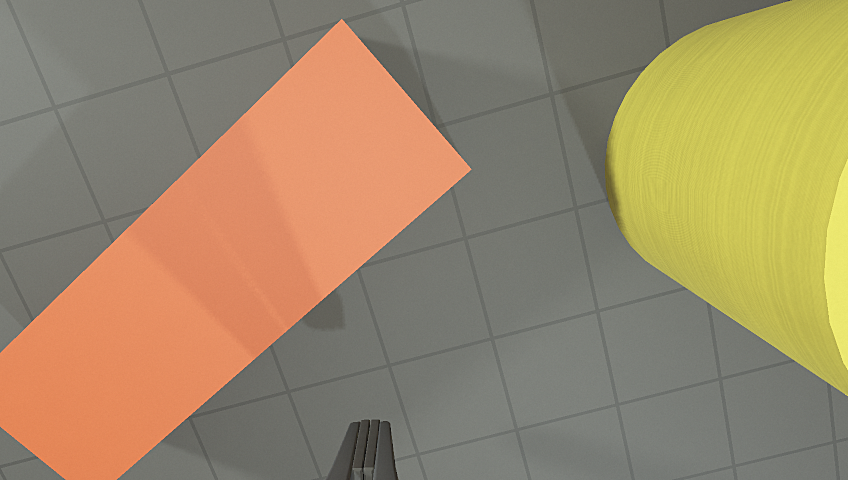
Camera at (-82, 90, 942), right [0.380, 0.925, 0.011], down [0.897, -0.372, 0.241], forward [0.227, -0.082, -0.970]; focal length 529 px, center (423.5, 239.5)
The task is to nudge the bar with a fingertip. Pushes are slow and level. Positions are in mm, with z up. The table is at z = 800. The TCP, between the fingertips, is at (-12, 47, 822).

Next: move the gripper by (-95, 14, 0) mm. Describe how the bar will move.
It slides, and turns counterclockwise by about 40° (seen from above).
